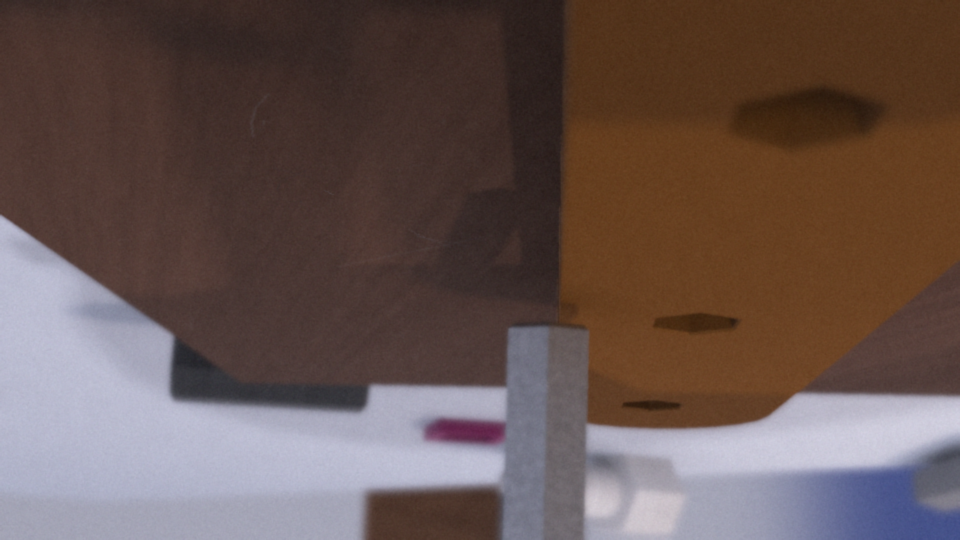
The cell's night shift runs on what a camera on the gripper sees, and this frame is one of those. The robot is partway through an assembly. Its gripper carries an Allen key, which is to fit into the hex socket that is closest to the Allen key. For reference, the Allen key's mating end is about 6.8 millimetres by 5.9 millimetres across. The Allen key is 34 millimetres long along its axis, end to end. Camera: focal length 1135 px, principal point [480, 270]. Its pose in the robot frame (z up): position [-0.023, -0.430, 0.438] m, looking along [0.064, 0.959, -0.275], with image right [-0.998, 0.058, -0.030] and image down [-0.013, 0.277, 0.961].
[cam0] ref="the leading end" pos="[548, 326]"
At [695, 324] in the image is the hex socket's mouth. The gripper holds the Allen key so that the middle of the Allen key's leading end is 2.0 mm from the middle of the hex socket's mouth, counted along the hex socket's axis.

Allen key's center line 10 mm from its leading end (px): [545, 461]
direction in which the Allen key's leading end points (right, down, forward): [0.04, -0.99, 0.16]
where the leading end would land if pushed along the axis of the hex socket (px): [549, 299]
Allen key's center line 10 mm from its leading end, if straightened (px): [546, 460]

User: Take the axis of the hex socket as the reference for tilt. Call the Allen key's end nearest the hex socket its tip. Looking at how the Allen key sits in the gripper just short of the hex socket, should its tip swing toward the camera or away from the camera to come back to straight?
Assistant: Its tip should swing 6° away from the camera.

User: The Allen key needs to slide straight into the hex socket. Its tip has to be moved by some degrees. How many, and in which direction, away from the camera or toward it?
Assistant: 6 degrees, away from the camera.

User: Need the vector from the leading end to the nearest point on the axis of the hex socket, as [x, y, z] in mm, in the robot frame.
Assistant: [-11.8, 7.3, 0.0]

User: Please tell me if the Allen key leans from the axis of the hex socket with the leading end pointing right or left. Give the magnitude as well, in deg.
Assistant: right, 1°

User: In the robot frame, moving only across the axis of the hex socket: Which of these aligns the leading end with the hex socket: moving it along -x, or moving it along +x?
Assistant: -x

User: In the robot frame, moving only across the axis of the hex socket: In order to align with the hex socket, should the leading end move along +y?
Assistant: yes

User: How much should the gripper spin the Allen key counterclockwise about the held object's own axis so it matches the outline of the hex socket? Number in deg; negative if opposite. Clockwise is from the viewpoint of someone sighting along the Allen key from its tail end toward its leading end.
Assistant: 0

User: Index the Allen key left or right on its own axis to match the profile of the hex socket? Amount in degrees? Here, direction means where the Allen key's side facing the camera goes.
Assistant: 0°

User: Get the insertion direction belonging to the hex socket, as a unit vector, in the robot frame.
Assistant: [0.00, 0.00, -1.00]

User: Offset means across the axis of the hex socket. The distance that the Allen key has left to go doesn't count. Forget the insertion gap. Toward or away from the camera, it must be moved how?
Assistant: Away from the camera

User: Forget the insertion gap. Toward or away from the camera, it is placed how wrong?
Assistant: Too much toward the camera
